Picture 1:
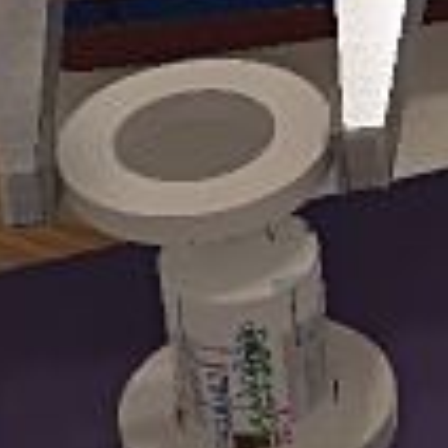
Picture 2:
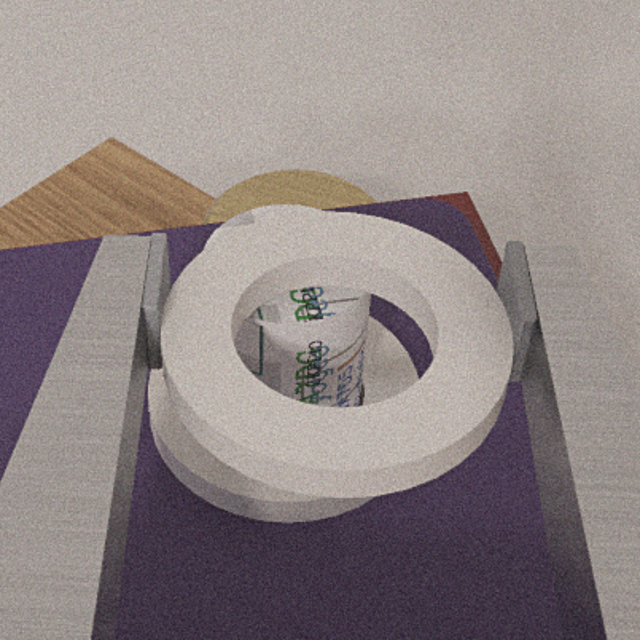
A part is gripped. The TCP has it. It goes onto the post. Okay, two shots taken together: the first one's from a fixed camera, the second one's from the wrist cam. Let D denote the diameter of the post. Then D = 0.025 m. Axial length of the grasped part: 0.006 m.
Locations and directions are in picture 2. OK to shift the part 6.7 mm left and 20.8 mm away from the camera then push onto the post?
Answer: Yes. It's already straight, so go ahead.
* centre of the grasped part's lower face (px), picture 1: (198, 164)
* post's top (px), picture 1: (238, 253)
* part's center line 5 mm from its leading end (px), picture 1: (194, 138)
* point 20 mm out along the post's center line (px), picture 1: (224, 147)
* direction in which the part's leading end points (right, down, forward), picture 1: [0.05, 0.89, 0.46]
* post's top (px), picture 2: (286, 261)
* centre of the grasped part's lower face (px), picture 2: (331, 356)
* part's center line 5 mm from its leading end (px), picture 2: (333, 330)
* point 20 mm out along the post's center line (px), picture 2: (290, 153)
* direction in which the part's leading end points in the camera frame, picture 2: [0.05, 0.72, 0.69]
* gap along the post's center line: 3.2 mm
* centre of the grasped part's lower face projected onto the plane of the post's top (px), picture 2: (330, 372)
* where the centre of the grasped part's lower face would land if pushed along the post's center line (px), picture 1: (200, 180)

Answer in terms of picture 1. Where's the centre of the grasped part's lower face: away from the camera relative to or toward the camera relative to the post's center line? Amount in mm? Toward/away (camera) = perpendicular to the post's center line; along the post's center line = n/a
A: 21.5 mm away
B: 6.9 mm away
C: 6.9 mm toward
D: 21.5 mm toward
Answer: A
